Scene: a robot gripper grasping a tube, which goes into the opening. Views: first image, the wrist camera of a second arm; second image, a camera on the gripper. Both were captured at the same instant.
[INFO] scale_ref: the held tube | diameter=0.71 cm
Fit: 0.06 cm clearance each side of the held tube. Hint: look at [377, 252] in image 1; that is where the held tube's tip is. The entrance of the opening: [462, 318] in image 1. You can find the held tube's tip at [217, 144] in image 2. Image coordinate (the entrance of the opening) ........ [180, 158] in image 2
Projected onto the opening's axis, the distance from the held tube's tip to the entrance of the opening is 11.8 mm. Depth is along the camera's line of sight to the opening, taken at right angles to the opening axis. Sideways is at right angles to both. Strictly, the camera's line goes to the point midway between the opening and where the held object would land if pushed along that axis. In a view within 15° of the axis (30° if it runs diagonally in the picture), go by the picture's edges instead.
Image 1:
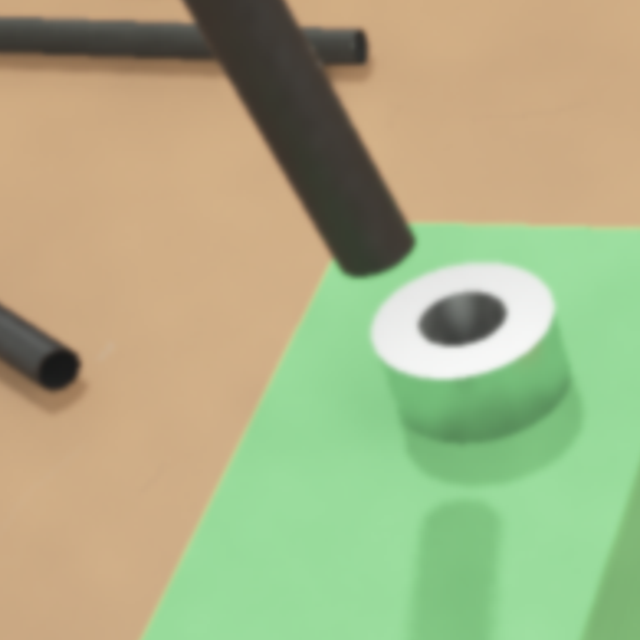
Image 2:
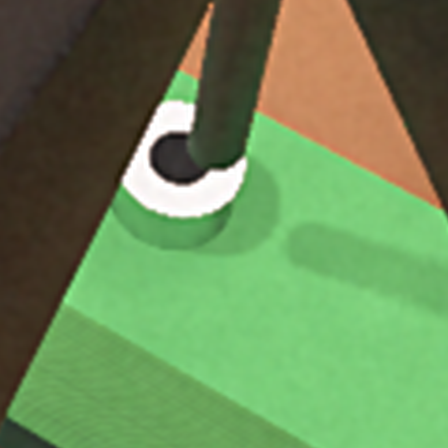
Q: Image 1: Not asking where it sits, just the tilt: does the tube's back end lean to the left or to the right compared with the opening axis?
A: Left

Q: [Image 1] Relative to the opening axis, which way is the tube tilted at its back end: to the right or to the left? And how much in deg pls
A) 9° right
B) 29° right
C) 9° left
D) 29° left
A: C

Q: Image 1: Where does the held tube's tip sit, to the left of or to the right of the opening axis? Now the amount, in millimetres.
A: 5.2 mm left

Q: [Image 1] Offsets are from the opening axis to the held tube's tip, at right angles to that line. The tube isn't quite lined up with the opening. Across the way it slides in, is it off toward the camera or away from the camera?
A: toward
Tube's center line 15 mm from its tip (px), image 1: [299, 114]
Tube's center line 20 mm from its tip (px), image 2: [232, 70]
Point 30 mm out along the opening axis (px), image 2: [215, 15]
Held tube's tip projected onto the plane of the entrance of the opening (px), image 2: [203, 196]
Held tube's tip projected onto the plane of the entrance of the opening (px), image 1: [411, 353]
